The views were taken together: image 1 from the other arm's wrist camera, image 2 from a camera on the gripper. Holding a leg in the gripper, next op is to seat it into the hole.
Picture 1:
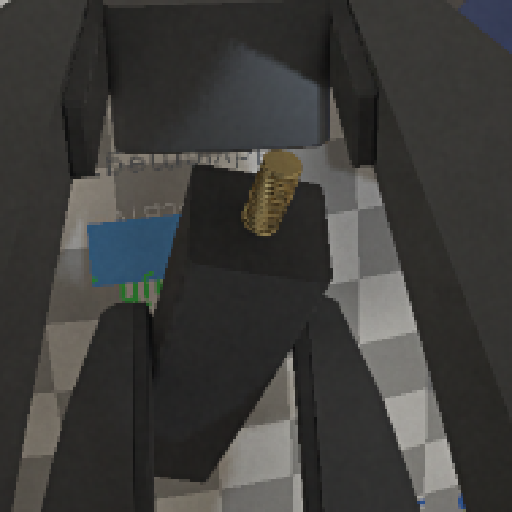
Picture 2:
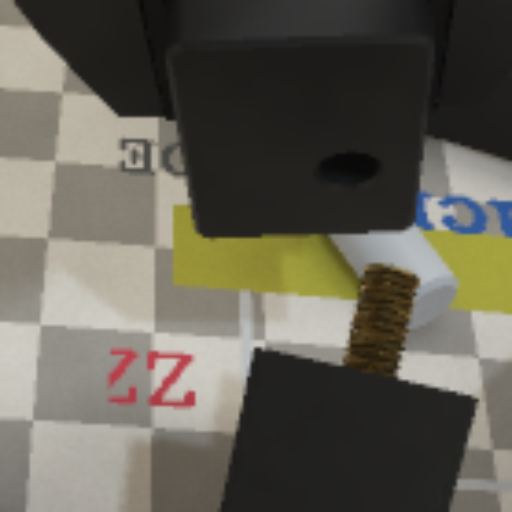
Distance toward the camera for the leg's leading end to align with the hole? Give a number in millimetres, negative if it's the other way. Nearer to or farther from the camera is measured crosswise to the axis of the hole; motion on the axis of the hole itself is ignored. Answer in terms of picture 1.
-0.5
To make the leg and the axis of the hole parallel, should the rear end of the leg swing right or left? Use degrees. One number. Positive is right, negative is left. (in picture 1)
16.2
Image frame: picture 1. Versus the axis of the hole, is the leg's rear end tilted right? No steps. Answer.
no
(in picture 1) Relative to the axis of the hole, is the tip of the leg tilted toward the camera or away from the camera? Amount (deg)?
13.8° toward
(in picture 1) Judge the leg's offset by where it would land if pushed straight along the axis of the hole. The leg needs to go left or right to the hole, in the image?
Left
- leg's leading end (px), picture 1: [283, 162]
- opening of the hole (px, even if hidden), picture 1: [254, 78]
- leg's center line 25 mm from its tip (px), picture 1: [238, 274]
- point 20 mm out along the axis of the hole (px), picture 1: [257, 204]
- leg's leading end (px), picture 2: [392, 272]
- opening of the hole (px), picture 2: [349, 172]
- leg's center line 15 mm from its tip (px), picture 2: [359, 415]
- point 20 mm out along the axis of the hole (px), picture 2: [359, 340]
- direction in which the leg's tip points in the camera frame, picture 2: [0.24, -0.96, 0.13]
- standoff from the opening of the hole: 12.9 mm
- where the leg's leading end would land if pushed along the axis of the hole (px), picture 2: [384, 167]
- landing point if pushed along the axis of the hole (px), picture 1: [282, 79]
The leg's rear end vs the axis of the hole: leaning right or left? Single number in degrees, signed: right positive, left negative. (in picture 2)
-16.4
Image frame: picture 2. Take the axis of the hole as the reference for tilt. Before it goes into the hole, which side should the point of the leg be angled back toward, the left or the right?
It should be angled back toward the left.
